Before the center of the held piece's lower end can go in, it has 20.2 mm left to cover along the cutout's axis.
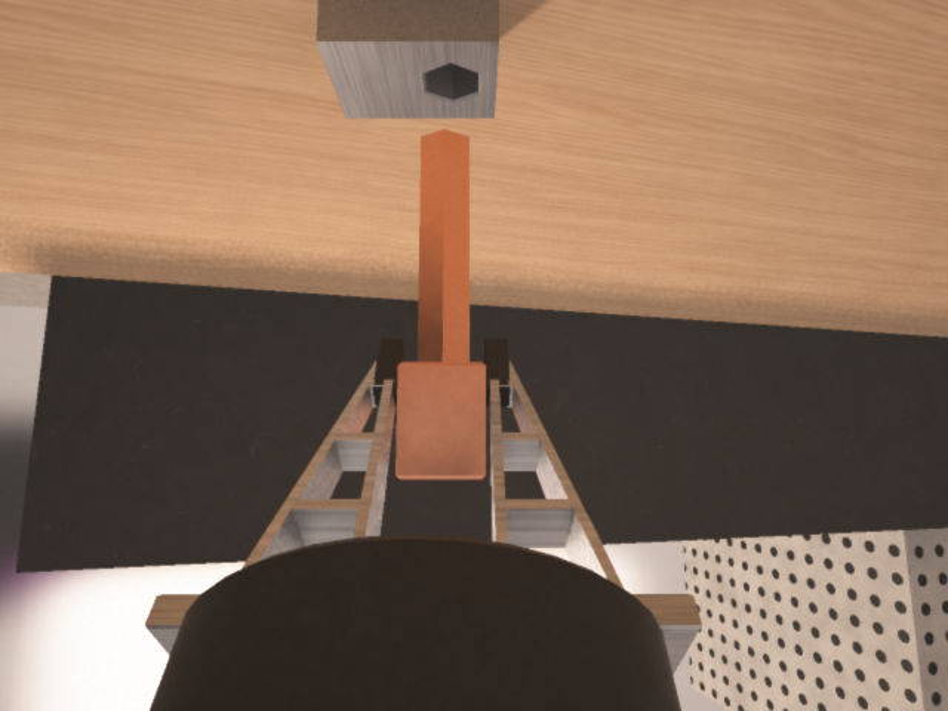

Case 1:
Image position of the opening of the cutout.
(451, 84)

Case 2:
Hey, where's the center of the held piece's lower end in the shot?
(445, 143)

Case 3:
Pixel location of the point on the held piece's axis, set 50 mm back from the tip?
(444, 305)

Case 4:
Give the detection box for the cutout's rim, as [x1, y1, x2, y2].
[424, 65, 478, 101]

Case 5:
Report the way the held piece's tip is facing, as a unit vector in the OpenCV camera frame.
[0.00, -0.99, 0.16]

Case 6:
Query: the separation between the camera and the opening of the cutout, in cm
19.7 cm

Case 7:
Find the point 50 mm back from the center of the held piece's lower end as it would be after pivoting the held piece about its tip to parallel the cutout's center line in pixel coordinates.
(444, 305)

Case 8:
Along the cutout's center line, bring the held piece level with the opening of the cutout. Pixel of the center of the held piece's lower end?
(446, 82)

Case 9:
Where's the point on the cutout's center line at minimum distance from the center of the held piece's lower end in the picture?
(451, 145)

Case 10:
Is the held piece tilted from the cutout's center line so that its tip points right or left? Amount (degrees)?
0 degrees
